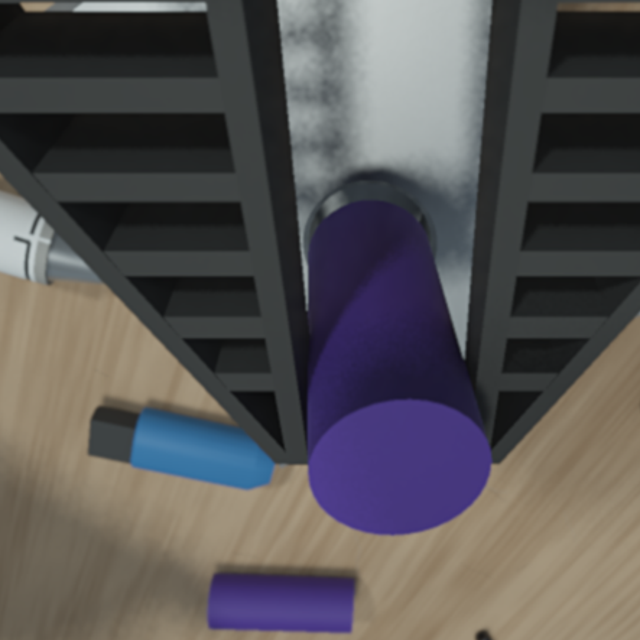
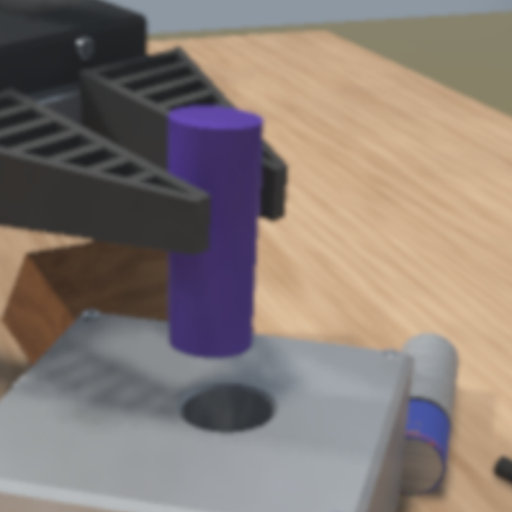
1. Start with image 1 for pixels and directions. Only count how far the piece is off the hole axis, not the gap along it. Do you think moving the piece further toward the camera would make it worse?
Yes
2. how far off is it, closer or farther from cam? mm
closer, 5.4 mm
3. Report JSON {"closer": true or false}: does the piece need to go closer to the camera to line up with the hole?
{"closer": false}
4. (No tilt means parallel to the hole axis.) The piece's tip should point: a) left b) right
b
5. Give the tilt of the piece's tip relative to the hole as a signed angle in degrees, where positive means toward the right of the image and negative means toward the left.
-4°
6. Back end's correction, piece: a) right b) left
b
